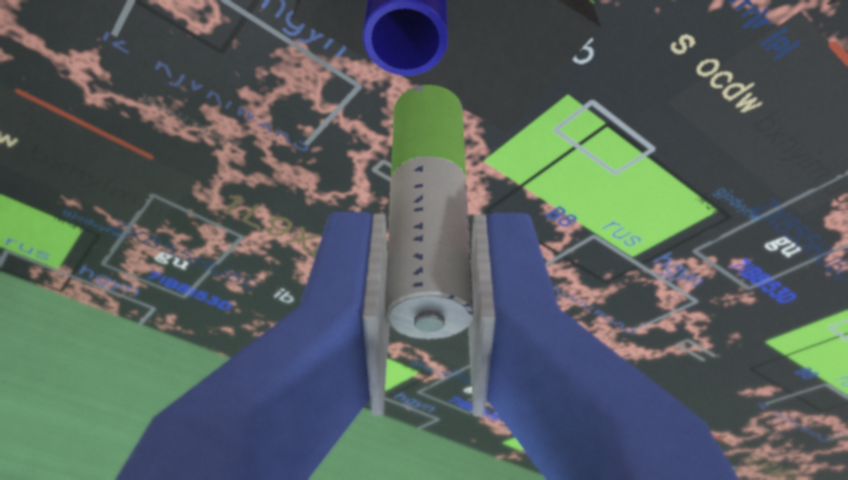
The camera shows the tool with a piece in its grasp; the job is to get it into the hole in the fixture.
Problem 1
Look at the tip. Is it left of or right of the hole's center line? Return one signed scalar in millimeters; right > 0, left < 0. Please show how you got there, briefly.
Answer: Tip at x=428, y=111, hole at x=405, y=40
Gap along the axis ≈ 20.0 mm
Pushed straight in, it lands at x=428, y=58
Its miss has a component of 23.9 px right
Scale that way ≈ 4.44 px/mm
Offset = 23.9 / 4.44 = 5.4 mm
So: 5.4

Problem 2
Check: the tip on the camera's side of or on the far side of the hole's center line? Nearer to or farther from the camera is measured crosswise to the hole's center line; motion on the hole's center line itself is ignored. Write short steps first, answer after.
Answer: Tip at x=428, y=111, hole at x=405, y=40
Gap along the axis ≈ 20.0 mm
Pushed straight in, it lands at x=428, y=58
Its miss has a component of 17.6 px away from the camera
Scale that way ≈ 3.95 px/mm
Offset = 17.6 / 3.95 = 4.5 mm
So: far side

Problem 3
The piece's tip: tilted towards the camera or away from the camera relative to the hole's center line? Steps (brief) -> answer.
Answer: Tip at x=428, y=111
50 mm back along its center line: x=429, y=318
If it were straight, that would be at x=426, y=302
The difference has a component of 16.7 px away from the camera
At about 3.82 px/mm, that's 16.7 / 3.82 = 4.4 mm
Its rear end leans asin(4.4 / 50) = 5° that way, so its tip points towards the camera
So: towards

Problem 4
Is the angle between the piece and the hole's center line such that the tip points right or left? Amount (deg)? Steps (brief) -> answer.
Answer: Tip at x=428, y=111
50 mm back along its center line: x=429, y=318
If it were straight, that would be at x=426, y=302
The difference has a component of 4.3 px right
At about 6.29 px/mm, that's 4.3 / 6.29 = 0.7 mm
Its rear end leans asin(0.7 / 50) = 1° that way, so its tip points left
So: left, 1°
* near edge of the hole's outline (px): x=405, y=8
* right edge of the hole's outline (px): x=439, y=41
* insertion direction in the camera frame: [0.01, -0.73, 0.68]
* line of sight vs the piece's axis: 41°
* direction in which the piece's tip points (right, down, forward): [0.00, -0.79, 0.62]
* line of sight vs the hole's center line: 30°
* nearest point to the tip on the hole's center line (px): x=402, y=92
